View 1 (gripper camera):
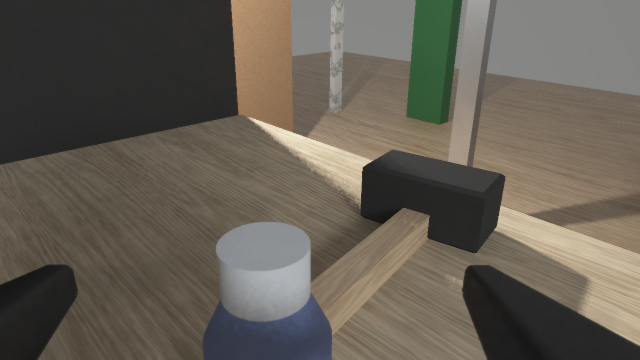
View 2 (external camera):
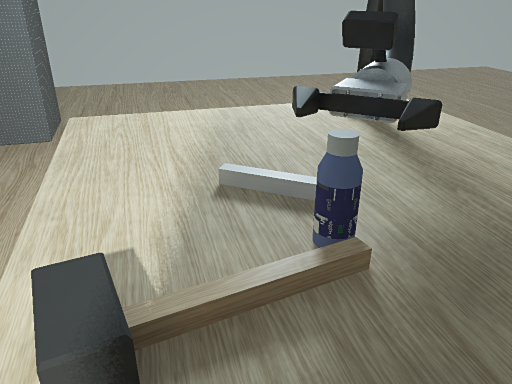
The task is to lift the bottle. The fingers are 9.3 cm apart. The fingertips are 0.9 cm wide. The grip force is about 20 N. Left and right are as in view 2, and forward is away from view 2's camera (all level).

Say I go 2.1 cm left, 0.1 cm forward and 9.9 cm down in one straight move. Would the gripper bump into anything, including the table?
Yes
